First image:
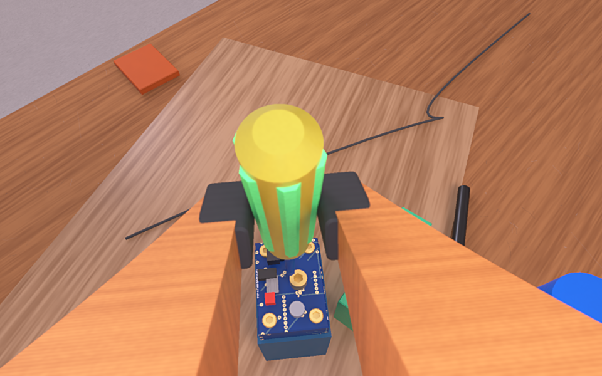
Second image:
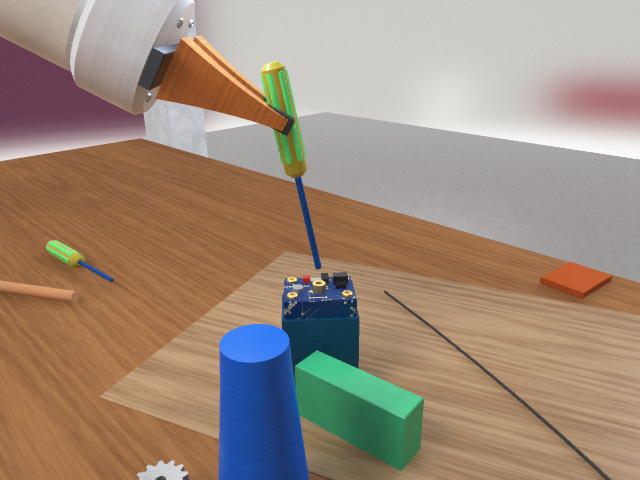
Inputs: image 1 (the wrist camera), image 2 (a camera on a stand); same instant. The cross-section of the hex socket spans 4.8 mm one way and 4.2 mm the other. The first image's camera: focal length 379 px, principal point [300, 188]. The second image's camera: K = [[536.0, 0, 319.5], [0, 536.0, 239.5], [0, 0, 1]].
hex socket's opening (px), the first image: [298, 278]
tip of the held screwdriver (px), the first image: [290, 271]
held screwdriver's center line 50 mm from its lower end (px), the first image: [288, 248]
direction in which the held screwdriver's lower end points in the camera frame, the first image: [-0.01, 0.37, 0.93]
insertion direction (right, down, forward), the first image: [0.00, 0.54, 0.84]
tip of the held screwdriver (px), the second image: [318, 268]
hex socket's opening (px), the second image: [318, 283]
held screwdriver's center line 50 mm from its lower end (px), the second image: [301, 194]
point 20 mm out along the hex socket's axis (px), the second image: [318, 254]
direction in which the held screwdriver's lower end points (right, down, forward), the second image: [0.20, 0.90, 0.38]
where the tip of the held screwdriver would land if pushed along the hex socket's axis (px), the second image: [318, 280]
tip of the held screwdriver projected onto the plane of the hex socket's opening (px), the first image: [291, 278]
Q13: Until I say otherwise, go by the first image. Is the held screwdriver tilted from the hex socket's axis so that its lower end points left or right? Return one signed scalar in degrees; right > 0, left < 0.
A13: 0
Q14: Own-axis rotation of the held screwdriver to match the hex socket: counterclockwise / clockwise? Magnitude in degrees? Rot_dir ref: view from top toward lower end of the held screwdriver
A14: Hard to tell from this view: probably between 5 degrees clockwise and 25 degrees counterclockwise. I'd look again from closer, or from another side.
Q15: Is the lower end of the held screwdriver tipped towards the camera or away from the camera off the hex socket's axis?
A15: away
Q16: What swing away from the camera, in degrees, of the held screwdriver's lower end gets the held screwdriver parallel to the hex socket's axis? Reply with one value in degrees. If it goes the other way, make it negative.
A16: -11
